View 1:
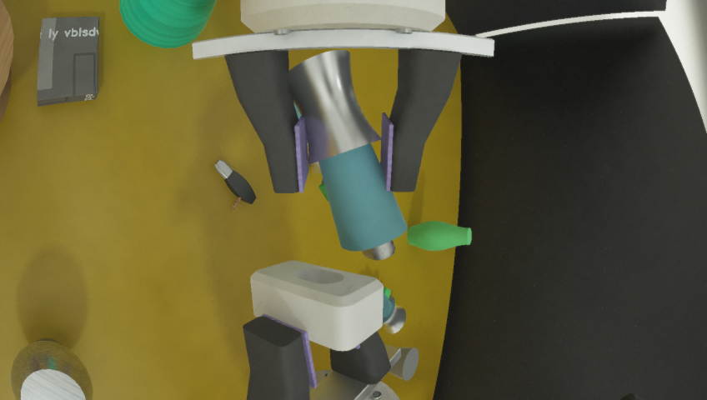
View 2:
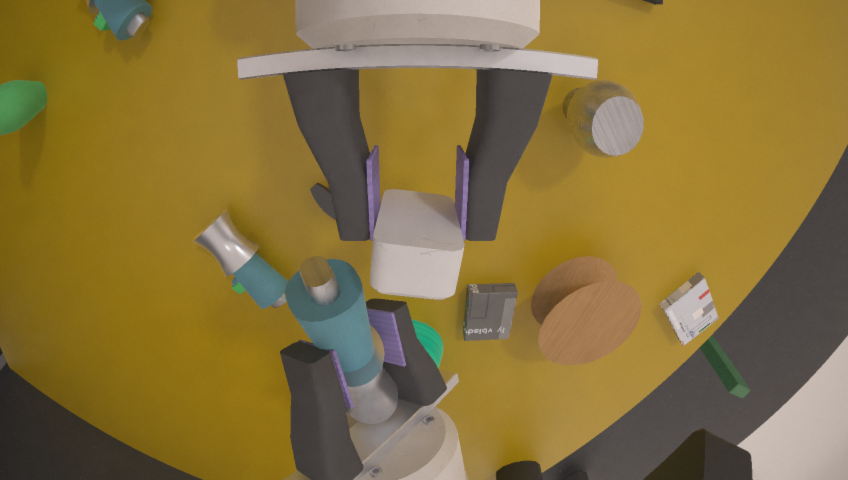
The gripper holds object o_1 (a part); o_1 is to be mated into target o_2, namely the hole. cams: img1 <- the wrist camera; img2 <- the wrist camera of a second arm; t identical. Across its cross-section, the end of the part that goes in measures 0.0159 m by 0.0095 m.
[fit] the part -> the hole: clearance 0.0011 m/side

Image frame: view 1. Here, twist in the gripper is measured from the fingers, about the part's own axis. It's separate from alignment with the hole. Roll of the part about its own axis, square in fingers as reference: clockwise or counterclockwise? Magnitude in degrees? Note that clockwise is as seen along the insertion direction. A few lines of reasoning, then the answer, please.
Across its tip, its midline runs from [370, 258] to [388, 249]
Square in the fingers, that would run from [368, 257] to [390, 250]
So it's rolled about 26° counterclockwise
Final answer: 26° counterclockwise

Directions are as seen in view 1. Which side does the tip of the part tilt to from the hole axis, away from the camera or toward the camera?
away

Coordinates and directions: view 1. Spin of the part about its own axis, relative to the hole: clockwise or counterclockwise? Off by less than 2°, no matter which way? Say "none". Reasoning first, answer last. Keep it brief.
Across its tip, its midline runs from [370, 258] to [388, 249]
Matched to the hole, that would run from [374, 259] to [384, 249]
So it's rolled about 29° clockwise
Final answer: clockwise

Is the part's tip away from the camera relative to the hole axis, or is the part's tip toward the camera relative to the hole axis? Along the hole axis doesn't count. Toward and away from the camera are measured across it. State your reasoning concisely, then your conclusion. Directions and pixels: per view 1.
View 1: tip at [379, 254], hole at [318, 275]
View 2: tip at [315, 270], hole at [409, 264]
Let g be the gap along the axis, d the offset away from view 1's camera, and s the offset to the right in view 1
s ≈ 21.5 mm
In view 1 it looks 7.2 mm out along the axis: 0.95 g + 0.31 d - 0.03 s = 7.2
In view 2 it looks -27.4 mm across the axis (right is positive): -0.84 d - 0.54 s = -27.4
Solving: g = 2.1 mm, d = 18.8 mm
Final answer: away

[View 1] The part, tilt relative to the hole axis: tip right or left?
right

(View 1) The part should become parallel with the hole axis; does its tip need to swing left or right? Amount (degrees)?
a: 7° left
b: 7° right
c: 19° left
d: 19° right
c
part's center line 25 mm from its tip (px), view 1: [358, 191]
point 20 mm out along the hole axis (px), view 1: [316, 214]
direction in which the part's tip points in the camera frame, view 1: [0.33, 0.93, 0.14]
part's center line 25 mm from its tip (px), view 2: [337, 323]
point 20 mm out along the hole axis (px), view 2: [402, 316]
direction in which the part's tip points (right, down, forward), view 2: [-0.11, -0.77, -0.63]
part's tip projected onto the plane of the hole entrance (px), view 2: [315, 264]
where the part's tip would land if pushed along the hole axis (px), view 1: [379, 259]
